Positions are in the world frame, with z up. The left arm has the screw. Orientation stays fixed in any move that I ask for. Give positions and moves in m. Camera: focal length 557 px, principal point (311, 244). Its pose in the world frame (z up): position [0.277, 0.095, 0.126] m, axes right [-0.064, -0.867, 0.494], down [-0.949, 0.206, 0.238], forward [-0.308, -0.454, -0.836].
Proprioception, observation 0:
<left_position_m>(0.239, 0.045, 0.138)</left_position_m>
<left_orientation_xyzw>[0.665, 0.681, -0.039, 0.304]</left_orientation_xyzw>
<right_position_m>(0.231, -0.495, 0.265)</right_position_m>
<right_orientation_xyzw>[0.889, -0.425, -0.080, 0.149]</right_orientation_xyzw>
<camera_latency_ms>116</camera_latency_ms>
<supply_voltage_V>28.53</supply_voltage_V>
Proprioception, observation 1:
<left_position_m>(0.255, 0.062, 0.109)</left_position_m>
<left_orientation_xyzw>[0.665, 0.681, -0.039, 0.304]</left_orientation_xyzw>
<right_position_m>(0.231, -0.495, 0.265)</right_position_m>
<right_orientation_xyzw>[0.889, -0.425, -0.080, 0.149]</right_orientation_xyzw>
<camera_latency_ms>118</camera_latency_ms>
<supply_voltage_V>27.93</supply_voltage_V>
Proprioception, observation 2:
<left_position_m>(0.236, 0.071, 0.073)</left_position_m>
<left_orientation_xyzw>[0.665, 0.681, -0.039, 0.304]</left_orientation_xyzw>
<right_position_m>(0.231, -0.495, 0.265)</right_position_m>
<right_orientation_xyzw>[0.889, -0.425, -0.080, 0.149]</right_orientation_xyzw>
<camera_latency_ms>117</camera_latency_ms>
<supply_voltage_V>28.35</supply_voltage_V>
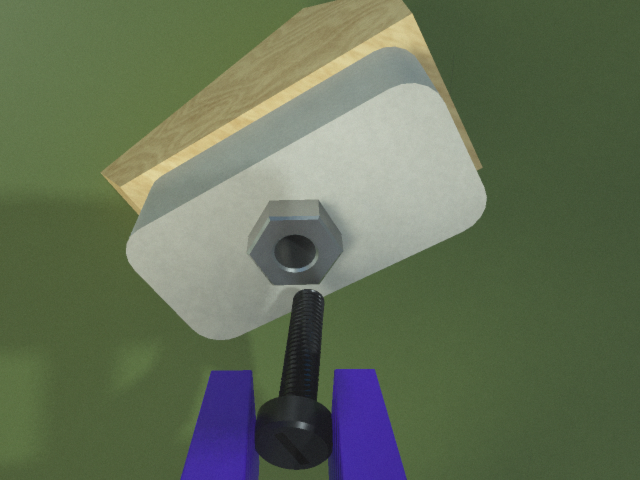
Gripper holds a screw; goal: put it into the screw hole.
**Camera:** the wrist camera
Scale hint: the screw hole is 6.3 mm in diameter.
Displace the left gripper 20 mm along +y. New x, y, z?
(0.236, 0.091, 0.073)
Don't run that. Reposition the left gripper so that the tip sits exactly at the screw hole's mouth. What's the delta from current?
(0.008, 0.001, -0.001)
